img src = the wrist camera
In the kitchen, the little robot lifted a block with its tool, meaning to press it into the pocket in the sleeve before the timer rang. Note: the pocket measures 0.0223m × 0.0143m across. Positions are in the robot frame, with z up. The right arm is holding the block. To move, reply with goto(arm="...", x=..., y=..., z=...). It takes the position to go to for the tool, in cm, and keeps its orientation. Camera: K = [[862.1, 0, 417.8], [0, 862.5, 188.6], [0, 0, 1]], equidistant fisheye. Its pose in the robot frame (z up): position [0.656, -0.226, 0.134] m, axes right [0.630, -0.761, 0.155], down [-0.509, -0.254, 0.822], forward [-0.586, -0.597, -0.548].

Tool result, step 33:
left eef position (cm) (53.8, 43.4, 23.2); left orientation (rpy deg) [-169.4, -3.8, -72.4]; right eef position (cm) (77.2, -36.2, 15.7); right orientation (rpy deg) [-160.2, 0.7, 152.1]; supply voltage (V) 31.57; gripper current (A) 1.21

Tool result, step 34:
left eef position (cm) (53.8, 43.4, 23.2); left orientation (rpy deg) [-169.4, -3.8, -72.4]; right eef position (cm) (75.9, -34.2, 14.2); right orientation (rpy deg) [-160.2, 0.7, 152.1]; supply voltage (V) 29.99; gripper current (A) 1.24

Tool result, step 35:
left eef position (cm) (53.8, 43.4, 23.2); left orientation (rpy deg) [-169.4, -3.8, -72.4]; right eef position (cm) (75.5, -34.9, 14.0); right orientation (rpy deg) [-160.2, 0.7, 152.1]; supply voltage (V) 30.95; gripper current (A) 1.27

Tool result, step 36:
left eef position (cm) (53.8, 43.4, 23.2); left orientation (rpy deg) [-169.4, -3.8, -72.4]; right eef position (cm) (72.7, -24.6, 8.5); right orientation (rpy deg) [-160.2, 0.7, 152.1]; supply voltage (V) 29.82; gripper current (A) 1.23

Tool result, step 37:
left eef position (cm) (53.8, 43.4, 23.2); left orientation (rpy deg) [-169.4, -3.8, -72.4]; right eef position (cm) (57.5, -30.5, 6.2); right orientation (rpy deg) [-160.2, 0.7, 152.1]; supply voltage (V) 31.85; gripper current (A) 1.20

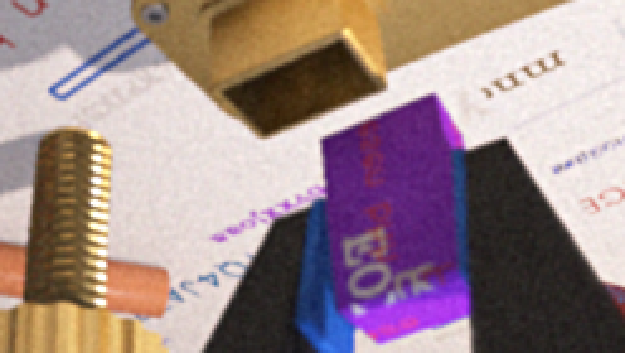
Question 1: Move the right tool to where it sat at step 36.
goto(arm="right", x=72.7, y=-24.6, z=8.5)
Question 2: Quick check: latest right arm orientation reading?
[-160.2, 0.7, 152.1]
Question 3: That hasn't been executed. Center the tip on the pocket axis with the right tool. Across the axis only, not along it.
goto(arm="right", x=57.2, y=-28.9, z=6.2)
